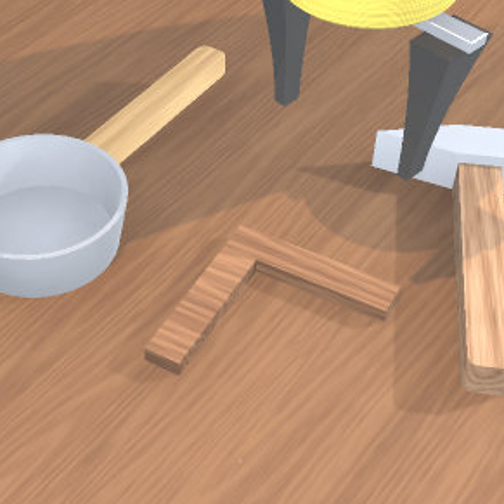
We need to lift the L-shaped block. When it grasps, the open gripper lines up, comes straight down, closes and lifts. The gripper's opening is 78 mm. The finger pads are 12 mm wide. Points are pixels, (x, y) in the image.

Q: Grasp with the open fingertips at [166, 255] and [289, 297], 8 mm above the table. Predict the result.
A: It's held firmly, and lifts cleanly.
